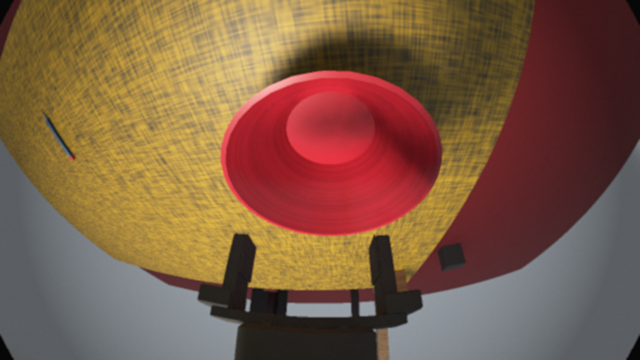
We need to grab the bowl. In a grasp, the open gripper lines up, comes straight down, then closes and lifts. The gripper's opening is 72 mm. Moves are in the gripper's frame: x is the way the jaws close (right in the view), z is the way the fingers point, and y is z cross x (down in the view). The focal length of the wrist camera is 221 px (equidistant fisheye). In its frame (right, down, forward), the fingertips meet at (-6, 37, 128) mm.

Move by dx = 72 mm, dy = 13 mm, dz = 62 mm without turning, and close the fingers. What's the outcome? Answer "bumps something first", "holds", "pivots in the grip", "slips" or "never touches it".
pivots in the grip

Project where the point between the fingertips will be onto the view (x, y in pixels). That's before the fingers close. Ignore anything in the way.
(400, 180)

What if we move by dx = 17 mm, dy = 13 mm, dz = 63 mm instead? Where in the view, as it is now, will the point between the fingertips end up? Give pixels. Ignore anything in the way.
(335, 179)

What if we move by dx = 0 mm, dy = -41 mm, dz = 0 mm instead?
(304, 202)
